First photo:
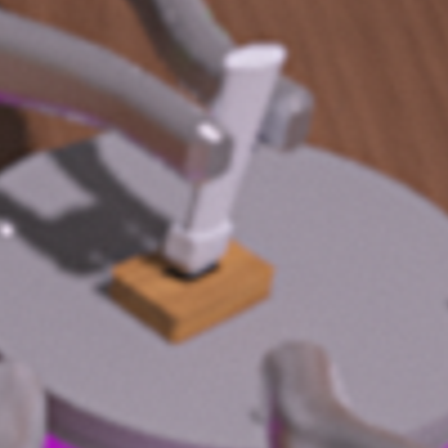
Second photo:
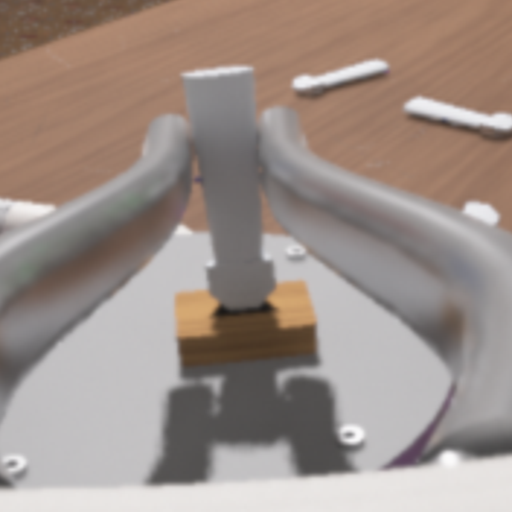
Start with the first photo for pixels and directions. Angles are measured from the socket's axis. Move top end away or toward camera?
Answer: away
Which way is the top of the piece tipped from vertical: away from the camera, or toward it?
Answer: toward
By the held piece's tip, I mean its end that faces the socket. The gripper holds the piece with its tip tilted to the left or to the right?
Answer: The tip is tilted to the left.
